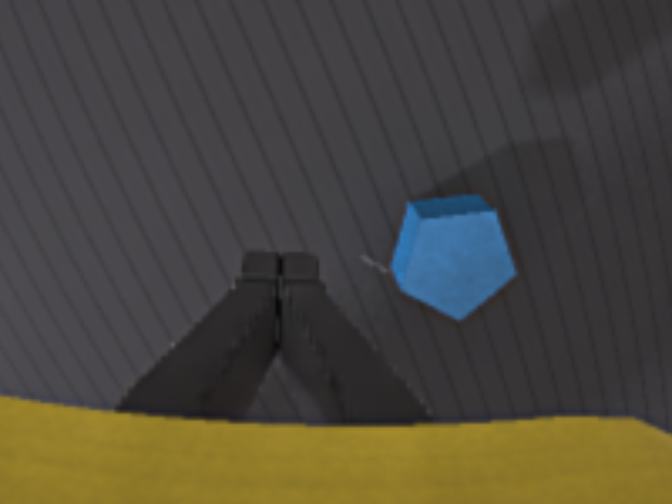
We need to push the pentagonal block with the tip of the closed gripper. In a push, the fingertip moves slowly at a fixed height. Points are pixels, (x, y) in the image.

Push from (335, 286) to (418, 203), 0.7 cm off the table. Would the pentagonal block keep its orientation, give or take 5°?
No.
